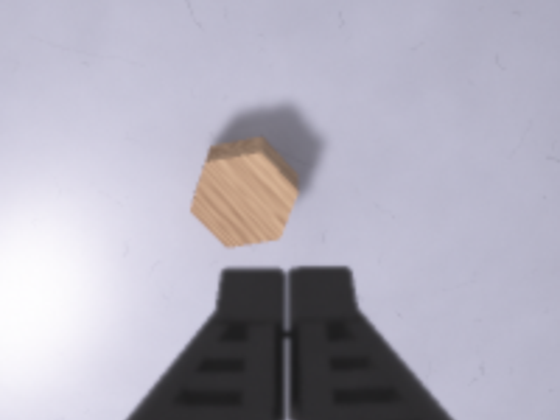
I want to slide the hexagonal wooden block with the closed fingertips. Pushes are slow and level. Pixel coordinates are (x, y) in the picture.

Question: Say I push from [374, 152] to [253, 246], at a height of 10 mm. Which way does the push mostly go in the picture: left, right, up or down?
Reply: left

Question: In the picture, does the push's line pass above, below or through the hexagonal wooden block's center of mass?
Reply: Below it

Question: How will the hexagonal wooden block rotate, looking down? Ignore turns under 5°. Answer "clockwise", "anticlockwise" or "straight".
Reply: clockwise
